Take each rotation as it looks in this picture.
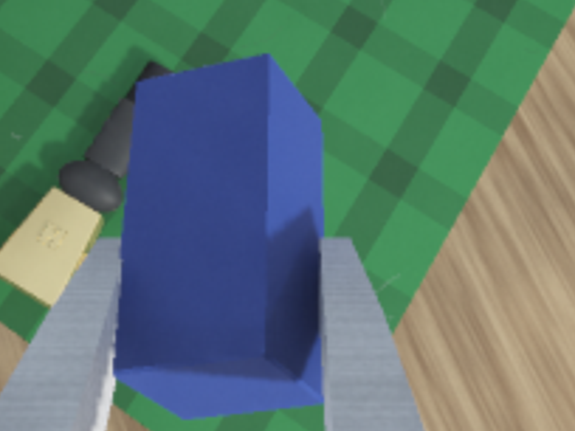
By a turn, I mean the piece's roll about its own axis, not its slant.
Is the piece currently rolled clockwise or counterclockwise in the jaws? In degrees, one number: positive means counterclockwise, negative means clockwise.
22.0
